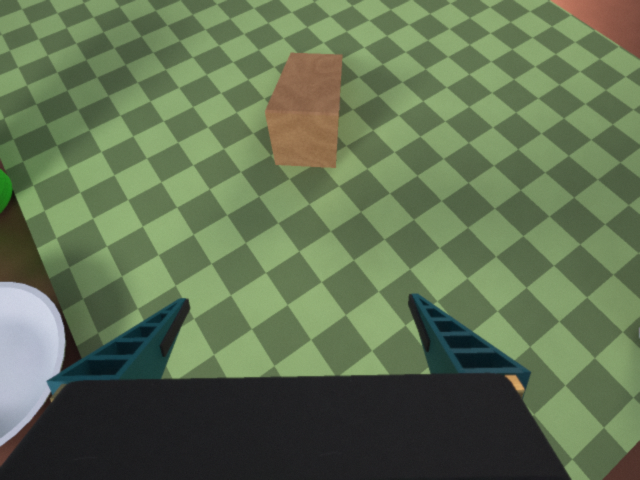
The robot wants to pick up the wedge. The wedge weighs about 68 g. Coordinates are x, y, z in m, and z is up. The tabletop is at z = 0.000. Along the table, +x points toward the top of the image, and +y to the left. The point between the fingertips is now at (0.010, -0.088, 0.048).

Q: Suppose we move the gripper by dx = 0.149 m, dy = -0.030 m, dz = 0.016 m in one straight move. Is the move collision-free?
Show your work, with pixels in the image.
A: Path of the gripper's tip: (298, 301) to (357, 34)
Height above the table: 0.048 m to 0.064 m
Nothing is in the way.
Answer: Yes
